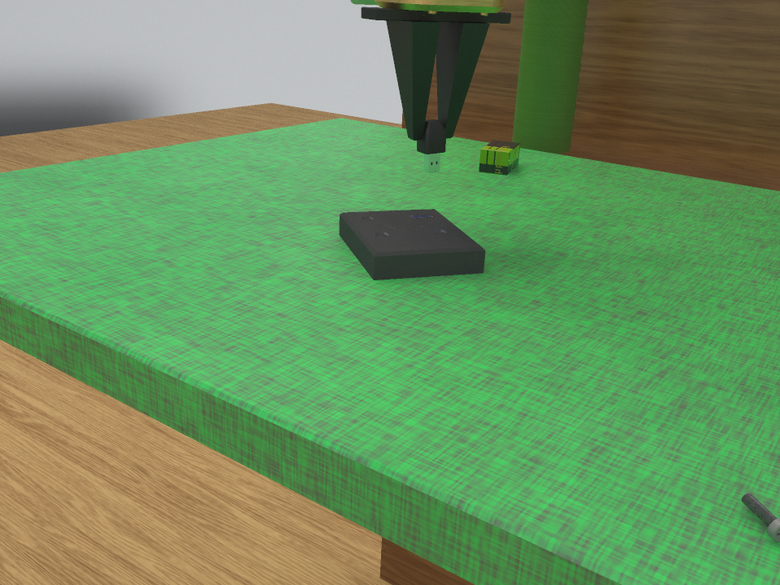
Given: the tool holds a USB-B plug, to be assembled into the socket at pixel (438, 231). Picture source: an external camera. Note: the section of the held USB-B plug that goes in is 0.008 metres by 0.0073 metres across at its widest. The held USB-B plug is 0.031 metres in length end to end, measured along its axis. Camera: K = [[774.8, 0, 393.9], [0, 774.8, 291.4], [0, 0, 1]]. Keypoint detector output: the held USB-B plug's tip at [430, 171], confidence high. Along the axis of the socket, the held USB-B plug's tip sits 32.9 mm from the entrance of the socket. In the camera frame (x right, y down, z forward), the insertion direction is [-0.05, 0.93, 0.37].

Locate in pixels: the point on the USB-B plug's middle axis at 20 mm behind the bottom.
[431, 138]
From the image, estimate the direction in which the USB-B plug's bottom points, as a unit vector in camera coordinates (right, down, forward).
[0.00, 0.93, 0.36]
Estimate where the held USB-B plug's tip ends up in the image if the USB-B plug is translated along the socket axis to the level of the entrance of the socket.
[427, 222]
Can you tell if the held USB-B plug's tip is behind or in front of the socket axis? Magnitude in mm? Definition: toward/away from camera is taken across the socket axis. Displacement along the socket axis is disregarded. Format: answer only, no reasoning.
16.9 mm behind
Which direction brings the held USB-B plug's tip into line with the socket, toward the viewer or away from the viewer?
toward
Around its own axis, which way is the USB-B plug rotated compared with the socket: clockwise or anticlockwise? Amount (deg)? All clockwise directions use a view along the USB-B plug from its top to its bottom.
Hard to tell from this view: probably between 6 degrees clockwise and 31 degrees anticlockwise. I'd look again from closer, or from another side.
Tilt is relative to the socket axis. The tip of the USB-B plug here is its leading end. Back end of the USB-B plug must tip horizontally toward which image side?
Right
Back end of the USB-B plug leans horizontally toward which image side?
Left
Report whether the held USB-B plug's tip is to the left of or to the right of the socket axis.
left
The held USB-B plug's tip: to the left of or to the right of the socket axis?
left
